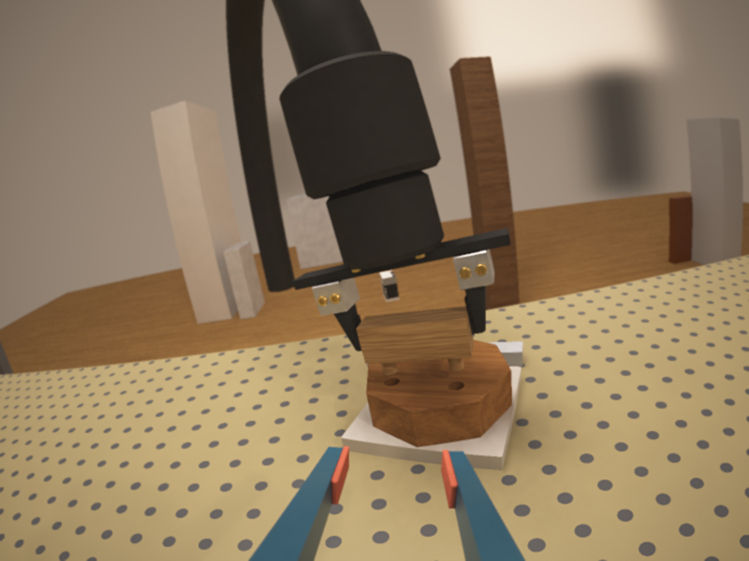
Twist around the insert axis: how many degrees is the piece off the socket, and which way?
7°, counterclockwise
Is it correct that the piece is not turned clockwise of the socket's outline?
Yes
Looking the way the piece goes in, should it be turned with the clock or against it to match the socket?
With it
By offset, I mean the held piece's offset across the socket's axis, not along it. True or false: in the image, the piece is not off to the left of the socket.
True
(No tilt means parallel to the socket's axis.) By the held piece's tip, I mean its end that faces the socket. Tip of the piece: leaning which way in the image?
Right
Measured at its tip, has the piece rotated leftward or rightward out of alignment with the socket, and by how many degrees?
Rightward, 3°
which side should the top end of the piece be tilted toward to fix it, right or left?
right
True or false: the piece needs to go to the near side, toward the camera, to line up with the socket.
True
